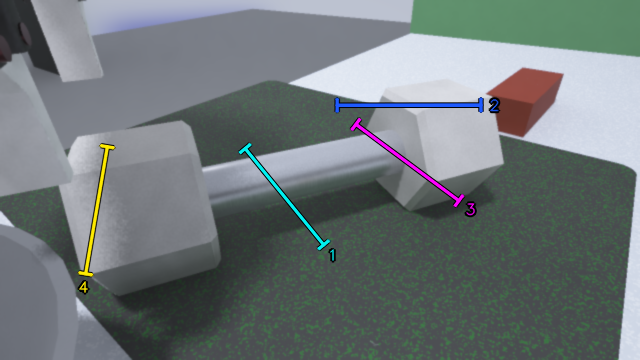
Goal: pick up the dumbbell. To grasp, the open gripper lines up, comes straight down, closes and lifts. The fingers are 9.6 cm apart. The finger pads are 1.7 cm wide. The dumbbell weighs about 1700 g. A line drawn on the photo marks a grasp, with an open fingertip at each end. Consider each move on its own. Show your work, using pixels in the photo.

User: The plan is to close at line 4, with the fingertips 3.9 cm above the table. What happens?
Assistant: Open fingertips: (107, 146) and (85, 273)
Way in: a finger hits the bowl at (19, 241).
Answer: A finger hits the bowl on the way in.

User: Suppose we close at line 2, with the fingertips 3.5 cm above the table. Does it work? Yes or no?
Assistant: Open fingertips: (337, 105) and (480, 105)
Way in: clear.
Between the pads: nothing. They close 0.4 cm to the side of it.
Answer: No
